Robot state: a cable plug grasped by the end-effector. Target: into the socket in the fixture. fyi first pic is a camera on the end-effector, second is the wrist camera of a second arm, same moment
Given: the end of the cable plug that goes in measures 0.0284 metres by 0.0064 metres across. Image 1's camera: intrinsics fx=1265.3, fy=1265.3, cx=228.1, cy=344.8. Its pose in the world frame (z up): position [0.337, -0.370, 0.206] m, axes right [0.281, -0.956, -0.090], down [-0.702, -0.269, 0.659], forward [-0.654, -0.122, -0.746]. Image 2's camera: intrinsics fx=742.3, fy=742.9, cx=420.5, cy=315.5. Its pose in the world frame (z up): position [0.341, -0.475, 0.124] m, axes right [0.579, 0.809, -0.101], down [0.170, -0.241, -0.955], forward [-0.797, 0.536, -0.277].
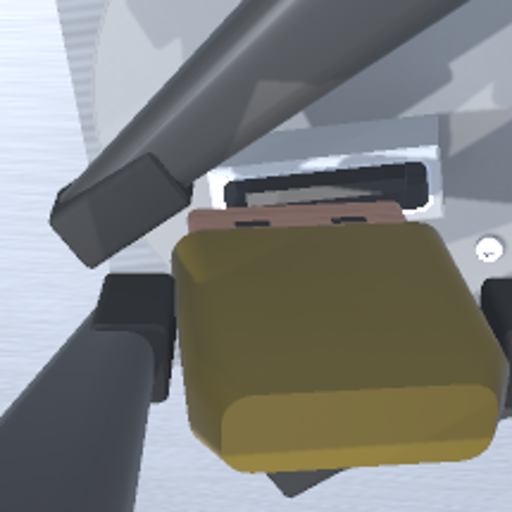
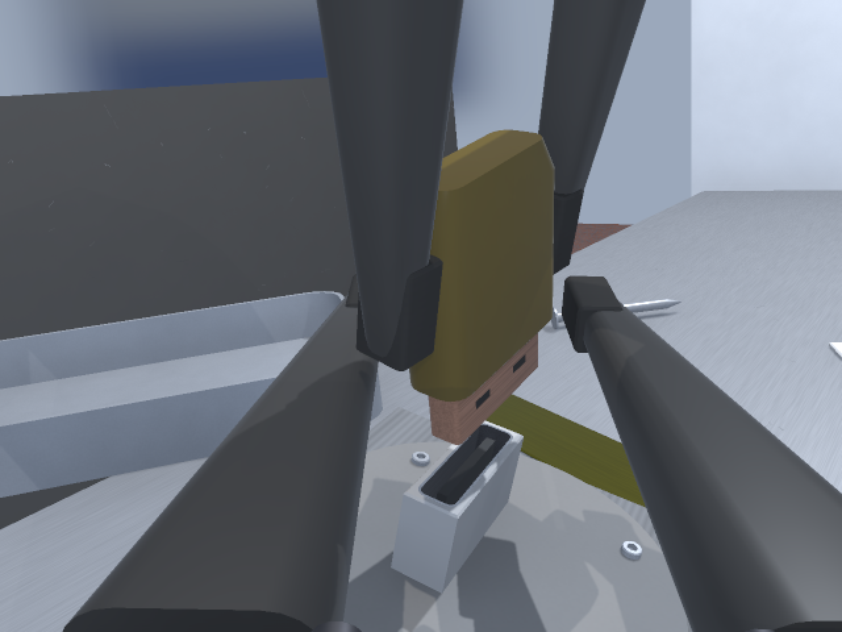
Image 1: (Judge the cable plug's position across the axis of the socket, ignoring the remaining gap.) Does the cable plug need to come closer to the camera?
Yes.

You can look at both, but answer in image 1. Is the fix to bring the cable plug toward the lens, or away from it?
Toward the lens, 1.1 mm.

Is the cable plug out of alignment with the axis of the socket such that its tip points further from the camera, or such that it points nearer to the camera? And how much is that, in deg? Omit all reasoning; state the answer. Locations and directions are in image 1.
Nearer, 4°

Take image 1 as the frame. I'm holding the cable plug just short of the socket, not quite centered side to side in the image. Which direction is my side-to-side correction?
Rightward.

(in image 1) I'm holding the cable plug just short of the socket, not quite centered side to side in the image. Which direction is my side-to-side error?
Leftward.

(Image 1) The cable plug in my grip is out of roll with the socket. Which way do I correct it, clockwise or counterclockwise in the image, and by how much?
Counterclockwise, by 9°.

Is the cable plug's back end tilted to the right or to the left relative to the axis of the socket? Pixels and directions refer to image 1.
Right

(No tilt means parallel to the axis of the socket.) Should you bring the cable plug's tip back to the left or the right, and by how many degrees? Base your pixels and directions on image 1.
The right, 15°

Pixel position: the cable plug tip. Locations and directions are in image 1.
(294, 226)

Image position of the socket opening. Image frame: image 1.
(325, 194)

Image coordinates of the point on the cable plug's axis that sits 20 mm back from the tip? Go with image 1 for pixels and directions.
(318, 300)

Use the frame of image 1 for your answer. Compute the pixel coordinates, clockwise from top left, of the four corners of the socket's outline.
(221, 181), (426, 160), (430, 207), (228, 227)

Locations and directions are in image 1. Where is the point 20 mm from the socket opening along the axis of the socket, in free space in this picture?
(314, 244)

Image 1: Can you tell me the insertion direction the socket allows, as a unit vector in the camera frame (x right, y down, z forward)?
[0.14, -0.43, 0.89]

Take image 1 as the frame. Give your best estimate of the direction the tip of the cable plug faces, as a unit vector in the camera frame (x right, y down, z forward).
[-0.10, -0.52, 0.85]

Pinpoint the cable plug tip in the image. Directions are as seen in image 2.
(487, 398)

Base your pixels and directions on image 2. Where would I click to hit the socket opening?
(469, 461)

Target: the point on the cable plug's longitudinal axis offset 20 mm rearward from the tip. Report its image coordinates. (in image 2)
(483, 306)

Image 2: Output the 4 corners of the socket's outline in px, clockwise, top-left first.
(482, 423), (512, 435), (453, 507), (417, 491)

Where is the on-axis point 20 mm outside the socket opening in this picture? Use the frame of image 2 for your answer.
(488, 368)

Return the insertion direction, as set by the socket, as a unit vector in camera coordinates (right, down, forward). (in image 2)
[-0.15, 0.91, 0.40]

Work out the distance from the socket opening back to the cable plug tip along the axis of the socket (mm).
12.3 mm

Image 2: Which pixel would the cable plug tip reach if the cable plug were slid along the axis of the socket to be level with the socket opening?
(476, 453)

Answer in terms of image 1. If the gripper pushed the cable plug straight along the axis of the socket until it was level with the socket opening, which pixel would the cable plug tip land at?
(302, 196)
